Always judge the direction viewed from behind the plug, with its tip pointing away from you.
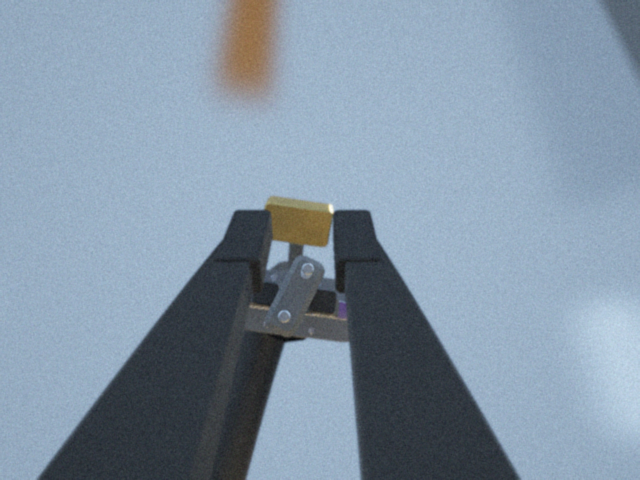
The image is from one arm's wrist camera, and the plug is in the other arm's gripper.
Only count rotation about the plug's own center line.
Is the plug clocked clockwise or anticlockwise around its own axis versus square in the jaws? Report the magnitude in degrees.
19° anticlockwise
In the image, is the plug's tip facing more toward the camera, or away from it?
toward
